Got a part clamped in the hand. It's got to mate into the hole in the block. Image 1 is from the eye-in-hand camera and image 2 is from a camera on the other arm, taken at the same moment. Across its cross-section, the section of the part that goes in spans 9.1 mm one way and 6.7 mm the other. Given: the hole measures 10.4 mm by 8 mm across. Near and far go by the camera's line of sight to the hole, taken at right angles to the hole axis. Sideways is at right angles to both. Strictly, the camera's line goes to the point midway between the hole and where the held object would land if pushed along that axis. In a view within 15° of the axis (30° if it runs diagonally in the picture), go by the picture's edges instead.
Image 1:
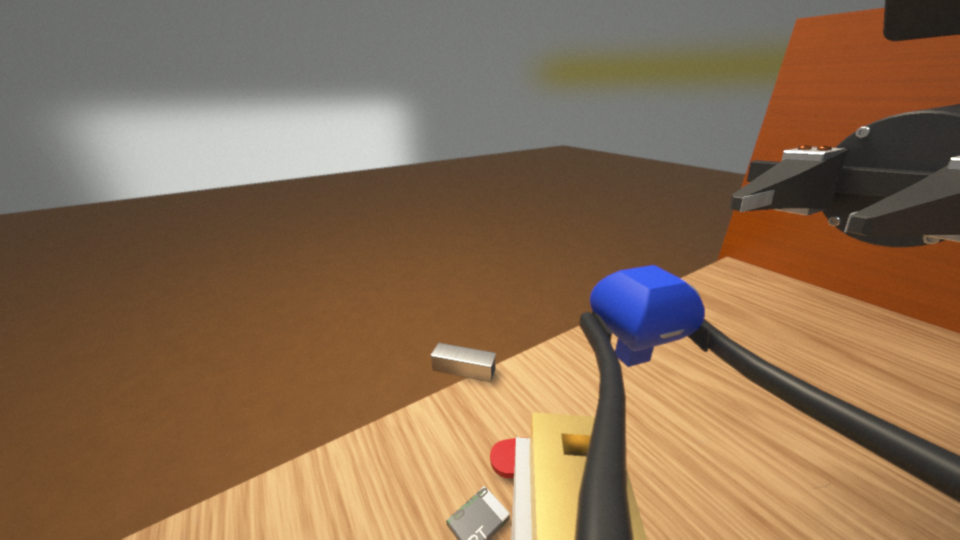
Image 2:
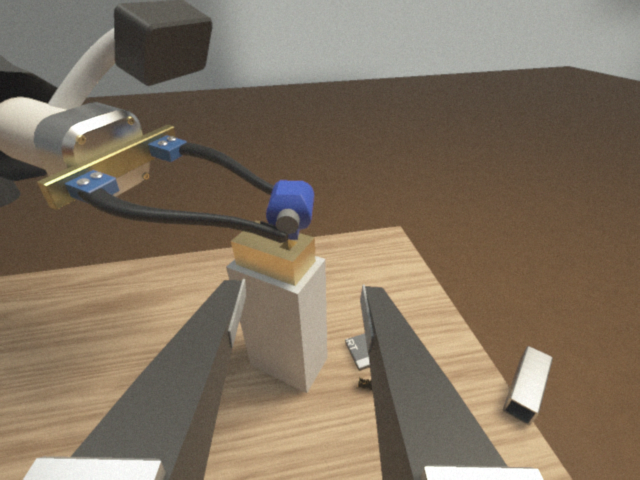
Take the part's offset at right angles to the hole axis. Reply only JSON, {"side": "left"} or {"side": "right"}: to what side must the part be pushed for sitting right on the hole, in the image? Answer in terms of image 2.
{"side": "left"}

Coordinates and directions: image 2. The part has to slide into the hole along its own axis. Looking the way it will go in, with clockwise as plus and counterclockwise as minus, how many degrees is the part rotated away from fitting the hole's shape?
-25°

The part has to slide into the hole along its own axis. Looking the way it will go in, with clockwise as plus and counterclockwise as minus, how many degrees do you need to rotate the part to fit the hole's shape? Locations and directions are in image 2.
+25°

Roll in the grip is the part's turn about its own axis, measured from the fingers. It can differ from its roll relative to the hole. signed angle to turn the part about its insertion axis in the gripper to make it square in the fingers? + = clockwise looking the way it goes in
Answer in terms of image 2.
+20°

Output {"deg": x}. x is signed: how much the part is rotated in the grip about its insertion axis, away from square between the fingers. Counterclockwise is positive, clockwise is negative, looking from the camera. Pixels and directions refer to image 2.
{"deg": 20}

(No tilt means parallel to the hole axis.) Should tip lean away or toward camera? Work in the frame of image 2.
toward

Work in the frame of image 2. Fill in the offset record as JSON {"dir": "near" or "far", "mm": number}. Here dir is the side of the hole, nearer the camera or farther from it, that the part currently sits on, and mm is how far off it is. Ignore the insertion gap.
{"dir": "near", "mm": 23.1}

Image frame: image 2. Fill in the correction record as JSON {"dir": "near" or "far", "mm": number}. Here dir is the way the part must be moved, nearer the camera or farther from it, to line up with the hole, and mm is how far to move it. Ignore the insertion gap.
{"dir": "far", "mm": 23.1}
